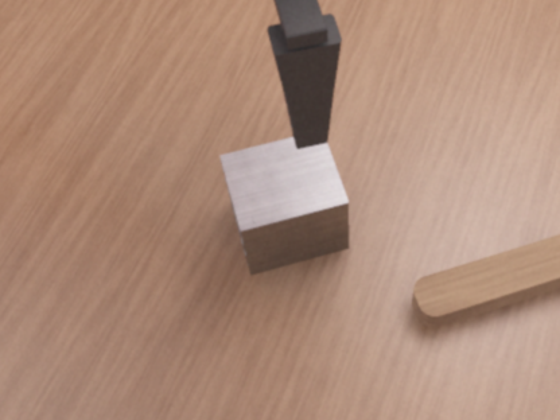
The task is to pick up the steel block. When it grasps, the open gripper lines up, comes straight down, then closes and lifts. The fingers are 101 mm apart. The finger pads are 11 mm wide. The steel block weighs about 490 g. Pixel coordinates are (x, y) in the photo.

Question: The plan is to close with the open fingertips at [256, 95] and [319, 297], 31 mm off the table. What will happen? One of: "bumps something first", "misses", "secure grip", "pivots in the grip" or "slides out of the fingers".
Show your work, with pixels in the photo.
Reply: Way in: clear.
The fingers overlap it by 8 mm from their tips.
Width at the pads: 36 mm
Once gripped, the pads press on it head-on.
Weight: about 490 g
Center of mass: [286, 203], 1 mm horizontally from the middle of where it's gripped
The pads can hold that.
Answer: secure grip
